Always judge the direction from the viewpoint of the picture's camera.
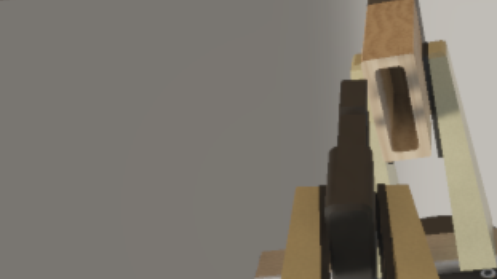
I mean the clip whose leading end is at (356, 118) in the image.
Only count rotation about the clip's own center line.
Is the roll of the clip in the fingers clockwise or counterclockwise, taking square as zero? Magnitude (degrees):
Counterclockwise, 4°
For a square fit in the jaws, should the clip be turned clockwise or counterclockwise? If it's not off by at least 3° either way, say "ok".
Clockwise
